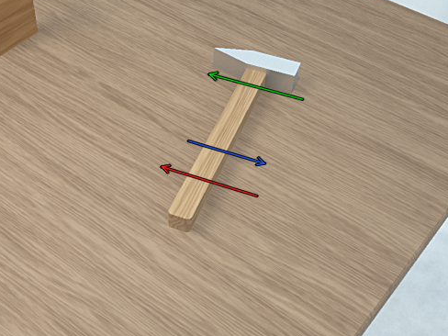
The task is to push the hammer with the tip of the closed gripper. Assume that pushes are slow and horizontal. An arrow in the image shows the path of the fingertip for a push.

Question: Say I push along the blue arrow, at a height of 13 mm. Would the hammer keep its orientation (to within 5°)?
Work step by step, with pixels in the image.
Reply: The push goes from [188, 140] to [264, 163].
In the image, it goes mostly right.
The center of mass is at [257, 78].
The push's line passes below the center of mass.
Pushing right, below the center of mass, turns it counterclockwise.
Answer: No
